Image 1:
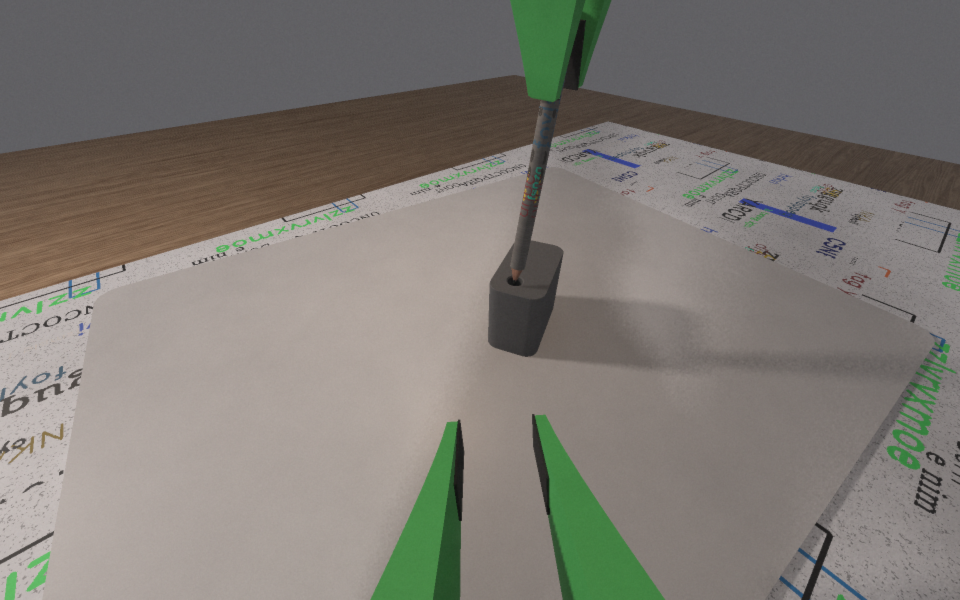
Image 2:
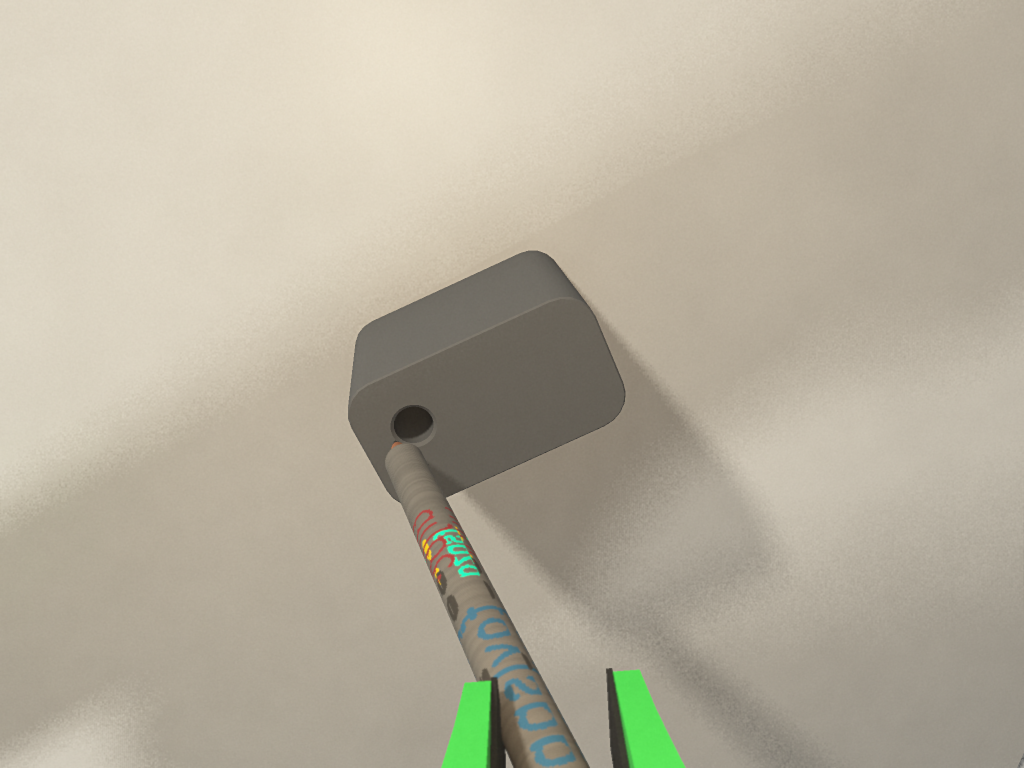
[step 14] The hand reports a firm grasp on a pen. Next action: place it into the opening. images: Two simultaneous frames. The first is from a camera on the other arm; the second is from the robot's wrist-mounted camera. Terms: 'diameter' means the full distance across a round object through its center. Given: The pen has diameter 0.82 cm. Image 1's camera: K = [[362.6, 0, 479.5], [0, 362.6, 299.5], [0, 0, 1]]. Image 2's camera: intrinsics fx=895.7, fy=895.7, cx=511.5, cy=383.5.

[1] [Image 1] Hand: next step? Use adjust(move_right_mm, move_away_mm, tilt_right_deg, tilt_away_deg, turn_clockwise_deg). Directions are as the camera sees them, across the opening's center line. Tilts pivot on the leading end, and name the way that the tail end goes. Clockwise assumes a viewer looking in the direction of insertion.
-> adjust(0.5, 5.1, -5, -9, 0)
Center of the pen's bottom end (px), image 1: [514, 283]
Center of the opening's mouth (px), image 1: [515, 280]
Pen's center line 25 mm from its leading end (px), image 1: [522, 242]
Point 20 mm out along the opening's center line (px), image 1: [517, 251]
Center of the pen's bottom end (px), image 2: [395, 442]
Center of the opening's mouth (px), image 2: [413, 426]
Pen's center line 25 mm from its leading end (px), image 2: [418, 490]
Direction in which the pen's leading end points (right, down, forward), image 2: [-0.30, -0.32, 0.90]
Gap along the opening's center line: 2 mm
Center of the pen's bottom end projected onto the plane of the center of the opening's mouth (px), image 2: [395, 438]
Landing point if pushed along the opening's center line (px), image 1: [514, 286]
